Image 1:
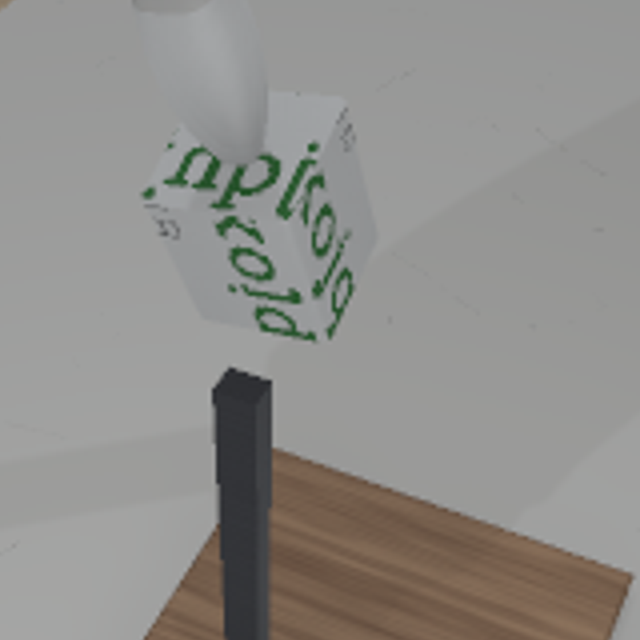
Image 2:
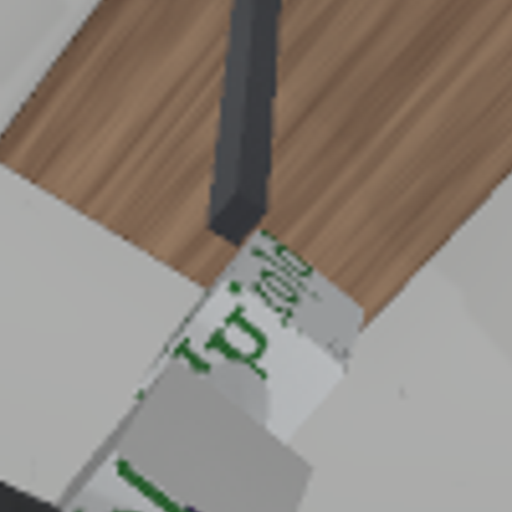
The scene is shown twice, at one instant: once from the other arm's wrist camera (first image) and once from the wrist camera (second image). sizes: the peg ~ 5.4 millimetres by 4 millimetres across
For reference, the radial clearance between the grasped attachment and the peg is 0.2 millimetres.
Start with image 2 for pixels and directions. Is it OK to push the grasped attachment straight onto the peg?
Not yet. Tilt the grasped attachment's back end 8.4° right and 16.6° farther from the camera, pivoting on its leading end. Shift the grasped attachment 4.1 mm left and 5.3 mm closer to the camera. Then slide it straight on.
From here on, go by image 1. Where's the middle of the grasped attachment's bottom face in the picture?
[288, 277]
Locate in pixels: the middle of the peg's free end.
[242, 385]
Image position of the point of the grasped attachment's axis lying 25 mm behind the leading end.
[215, 80]
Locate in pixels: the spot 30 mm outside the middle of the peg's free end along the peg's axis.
[237, 129]
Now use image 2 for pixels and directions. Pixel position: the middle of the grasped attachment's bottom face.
[268, 324]
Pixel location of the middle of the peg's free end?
[236, 220]
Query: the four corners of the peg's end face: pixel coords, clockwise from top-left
[236, 192], [267, 212], [237, 247], [206, 227]
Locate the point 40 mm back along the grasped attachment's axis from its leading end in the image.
[187, 479]
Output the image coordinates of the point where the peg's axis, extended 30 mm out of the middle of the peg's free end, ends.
[219, 398]
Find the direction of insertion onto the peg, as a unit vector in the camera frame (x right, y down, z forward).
[0.10, -0.57, 0.81]
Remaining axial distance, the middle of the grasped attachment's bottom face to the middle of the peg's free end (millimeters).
10.6 mm
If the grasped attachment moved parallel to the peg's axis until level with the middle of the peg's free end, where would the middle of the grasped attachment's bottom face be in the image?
[272, 265]
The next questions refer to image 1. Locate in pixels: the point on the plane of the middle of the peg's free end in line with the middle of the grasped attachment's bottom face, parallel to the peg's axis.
[286, 355]
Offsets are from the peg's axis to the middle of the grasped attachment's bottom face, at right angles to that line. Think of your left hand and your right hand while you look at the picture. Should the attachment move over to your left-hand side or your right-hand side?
It should move over to the left-hand side.
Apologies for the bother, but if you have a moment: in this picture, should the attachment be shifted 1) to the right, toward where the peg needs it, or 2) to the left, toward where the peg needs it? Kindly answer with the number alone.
2
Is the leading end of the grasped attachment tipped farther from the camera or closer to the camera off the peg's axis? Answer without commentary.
Farther
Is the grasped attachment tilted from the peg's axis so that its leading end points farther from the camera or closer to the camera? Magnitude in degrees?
Farther, 10.6°
